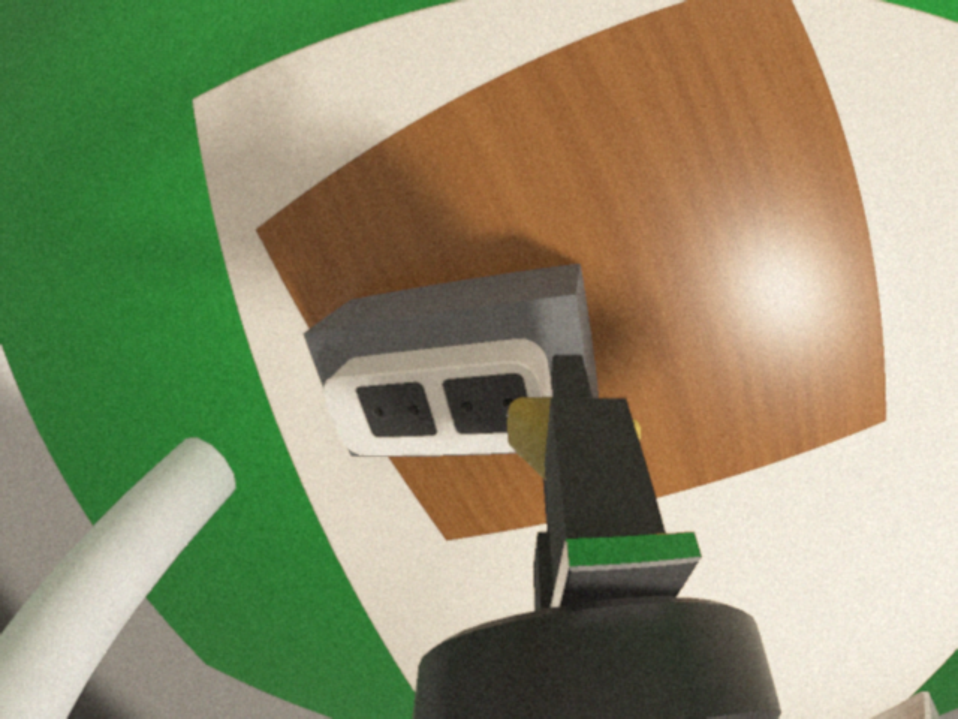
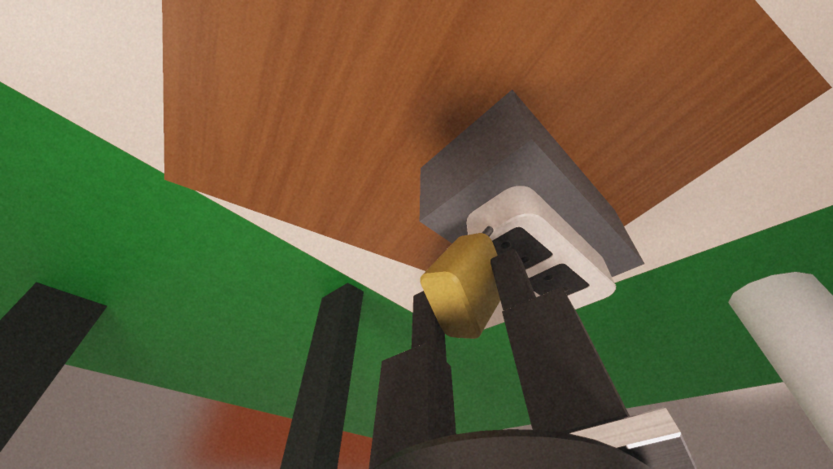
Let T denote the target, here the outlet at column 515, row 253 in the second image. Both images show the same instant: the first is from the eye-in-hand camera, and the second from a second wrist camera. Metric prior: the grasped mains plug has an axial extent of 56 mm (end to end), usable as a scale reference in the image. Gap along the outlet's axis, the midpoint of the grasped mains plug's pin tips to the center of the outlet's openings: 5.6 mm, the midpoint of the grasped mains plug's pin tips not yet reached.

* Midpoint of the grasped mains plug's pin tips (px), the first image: [529, 409]
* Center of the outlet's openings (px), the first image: [487, 405]
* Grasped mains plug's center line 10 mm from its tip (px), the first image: [539, 415]
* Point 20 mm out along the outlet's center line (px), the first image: [476, 431]
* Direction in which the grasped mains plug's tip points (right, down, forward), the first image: [-0.29, -0.15, 0.94]
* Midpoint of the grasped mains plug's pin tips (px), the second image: [495, 245]
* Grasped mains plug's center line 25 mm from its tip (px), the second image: [477, 269]
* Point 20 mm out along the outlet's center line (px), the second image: [522, 281]
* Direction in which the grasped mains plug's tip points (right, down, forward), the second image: [0.53, -0.44, 0.72]
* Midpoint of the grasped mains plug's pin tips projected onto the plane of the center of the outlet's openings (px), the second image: [494, 237]
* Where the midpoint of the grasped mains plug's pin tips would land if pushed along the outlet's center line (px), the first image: [531, 402]
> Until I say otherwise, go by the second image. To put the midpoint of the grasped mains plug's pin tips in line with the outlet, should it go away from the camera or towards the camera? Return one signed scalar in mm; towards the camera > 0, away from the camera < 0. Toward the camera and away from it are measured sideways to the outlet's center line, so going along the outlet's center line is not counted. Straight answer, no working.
-17.2
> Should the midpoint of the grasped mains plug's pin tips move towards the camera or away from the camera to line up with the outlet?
Away
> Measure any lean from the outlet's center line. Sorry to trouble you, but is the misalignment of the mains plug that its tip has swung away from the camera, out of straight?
Yes
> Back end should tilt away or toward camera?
away
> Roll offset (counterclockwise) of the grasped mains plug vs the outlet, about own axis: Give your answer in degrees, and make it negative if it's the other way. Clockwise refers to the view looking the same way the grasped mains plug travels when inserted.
-14
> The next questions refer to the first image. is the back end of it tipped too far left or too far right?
right
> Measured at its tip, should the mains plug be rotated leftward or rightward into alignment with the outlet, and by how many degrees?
Rightward, 23°
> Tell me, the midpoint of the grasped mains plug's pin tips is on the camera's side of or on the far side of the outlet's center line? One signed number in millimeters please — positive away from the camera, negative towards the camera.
-9.5
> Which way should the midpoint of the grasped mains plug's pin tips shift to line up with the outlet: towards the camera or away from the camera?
Away
